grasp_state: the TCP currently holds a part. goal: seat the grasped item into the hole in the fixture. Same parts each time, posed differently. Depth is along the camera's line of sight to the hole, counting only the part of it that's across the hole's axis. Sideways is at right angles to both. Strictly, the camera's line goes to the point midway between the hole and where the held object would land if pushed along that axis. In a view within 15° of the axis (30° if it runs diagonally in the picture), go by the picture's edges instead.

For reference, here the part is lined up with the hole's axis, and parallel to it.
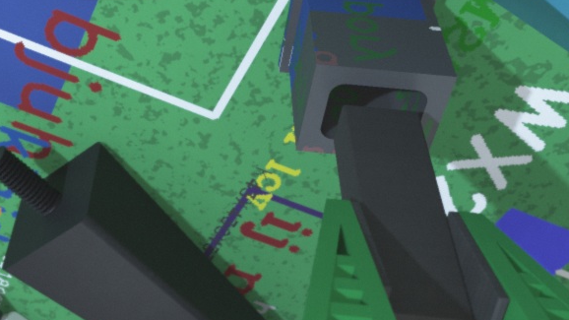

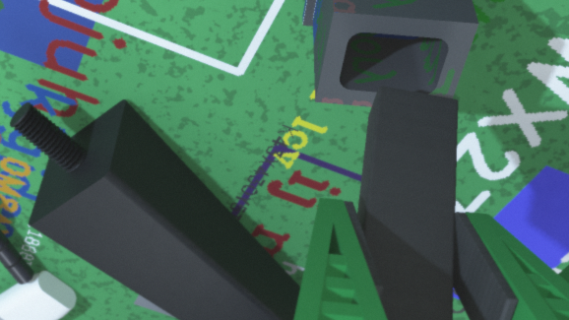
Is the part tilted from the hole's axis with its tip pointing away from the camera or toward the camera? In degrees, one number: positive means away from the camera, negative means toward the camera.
-6
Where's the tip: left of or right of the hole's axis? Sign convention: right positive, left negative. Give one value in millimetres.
2.4
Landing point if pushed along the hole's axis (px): (407, 79)

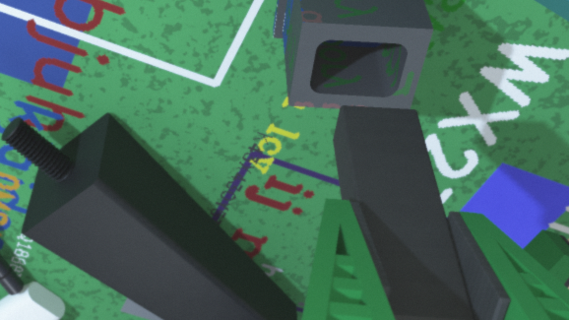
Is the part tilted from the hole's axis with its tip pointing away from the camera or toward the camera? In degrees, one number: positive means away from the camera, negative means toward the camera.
0
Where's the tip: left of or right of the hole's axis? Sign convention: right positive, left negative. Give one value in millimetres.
1.0
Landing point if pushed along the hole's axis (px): (362, 66)

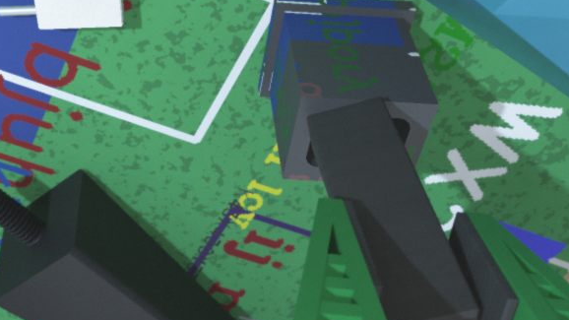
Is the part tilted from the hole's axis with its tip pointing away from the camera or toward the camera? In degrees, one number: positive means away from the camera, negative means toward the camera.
-3
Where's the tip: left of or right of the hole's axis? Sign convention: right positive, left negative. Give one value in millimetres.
-1.1
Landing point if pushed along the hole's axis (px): (344, 118)
